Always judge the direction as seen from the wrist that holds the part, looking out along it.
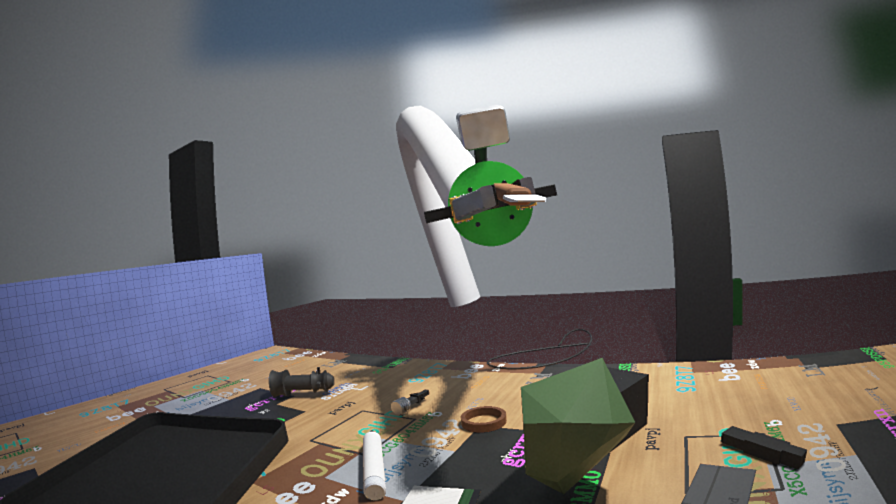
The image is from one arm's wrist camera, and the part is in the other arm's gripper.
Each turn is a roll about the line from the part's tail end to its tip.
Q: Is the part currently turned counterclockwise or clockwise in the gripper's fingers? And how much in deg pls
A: 11° counterclockwise
